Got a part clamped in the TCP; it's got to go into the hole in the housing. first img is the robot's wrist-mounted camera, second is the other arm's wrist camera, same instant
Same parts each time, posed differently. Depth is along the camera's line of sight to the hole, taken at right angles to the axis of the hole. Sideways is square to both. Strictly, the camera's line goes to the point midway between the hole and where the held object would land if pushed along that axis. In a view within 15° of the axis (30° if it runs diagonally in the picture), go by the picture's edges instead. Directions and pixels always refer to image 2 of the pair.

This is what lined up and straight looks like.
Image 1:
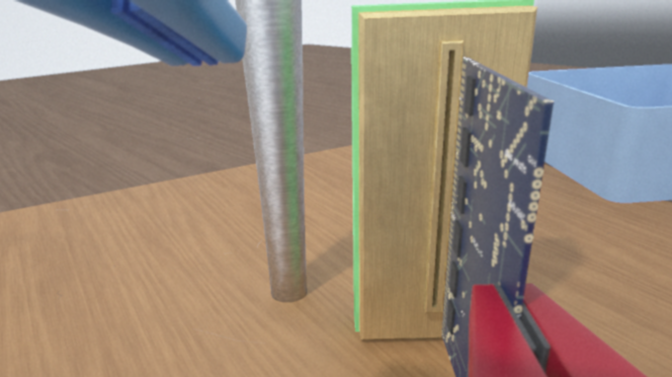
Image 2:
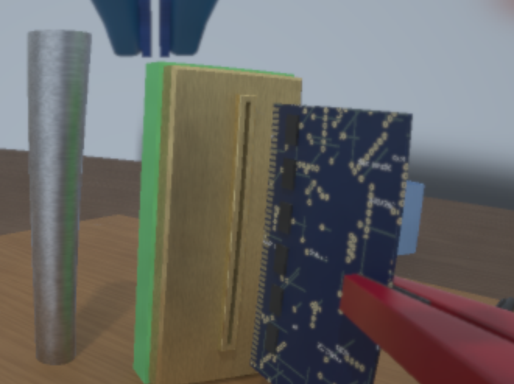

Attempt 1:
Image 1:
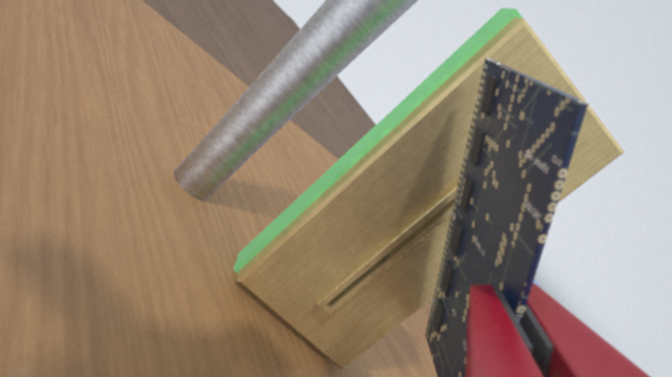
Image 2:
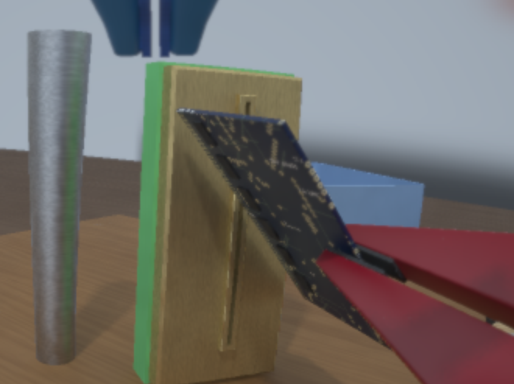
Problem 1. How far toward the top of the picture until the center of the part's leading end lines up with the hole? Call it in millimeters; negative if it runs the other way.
-7.2
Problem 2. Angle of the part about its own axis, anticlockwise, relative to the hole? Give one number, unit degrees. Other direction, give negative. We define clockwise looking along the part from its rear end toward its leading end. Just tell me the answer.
40
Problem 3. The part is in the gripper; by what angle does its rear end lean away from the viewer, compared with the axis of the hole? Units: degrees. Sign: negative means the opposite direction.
1
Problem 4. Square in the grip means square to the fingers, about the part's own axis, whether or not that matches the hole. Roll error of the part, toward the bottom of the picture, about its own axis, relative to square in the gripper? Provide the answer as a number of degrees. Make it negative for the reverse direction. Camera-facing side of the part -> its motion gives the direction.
-7
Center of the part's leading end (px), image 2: (248, 211)

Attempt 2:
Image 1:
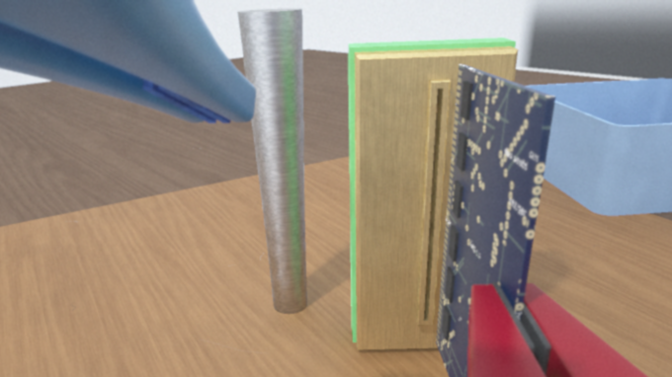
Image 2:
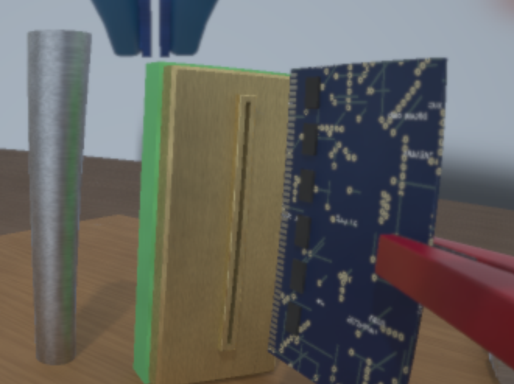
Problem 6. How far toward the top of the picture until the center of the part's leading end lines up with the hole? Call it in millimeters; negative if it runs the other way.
-10.4
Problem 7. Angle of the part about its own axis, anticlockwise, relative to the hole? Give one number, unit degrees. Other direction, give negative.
-1
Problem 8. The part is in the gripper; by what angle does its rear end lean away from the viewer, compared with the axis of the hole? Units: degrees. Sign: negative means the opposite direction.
1
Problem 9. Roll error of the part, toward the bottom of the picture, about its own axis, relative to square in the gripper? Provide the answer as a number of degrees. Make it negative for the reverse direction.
-1
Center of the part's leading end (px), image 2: (282, 215)

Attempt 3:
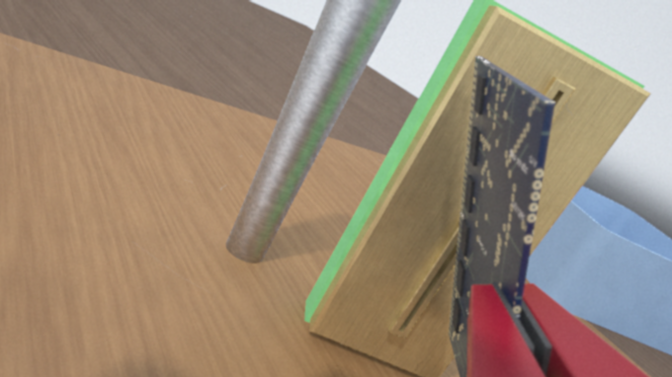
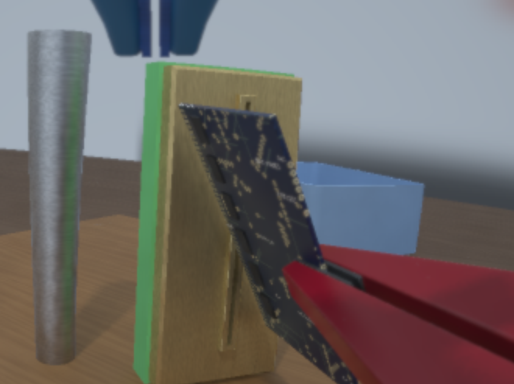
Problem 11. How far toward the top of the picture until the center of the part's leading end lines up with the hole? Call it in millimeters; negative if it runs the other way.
-0.3
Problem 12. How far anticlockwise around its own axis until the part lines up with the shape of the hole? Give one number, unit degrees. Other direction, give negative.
-27
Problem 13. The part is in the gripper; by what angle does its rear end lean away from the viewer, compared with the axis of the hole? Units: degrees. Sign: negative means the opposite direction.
-1
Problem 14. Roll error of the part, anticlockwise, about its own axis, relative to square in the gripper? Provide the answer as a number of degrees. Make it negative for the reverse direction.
-1
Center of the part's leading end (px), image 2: (228, 223)
